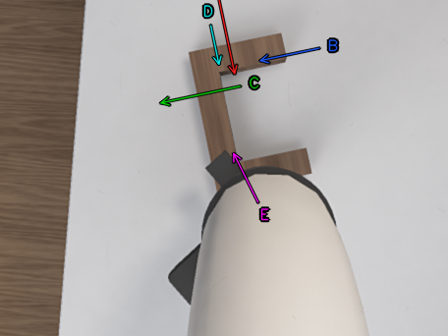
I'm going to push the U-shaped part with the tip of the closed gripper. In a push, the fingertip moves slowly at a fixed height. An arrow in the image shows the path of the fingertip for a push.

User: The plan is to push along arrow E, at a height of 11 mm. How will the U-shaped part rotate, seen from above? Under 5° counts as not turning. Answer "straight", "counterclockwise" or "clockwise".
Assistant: clockwise
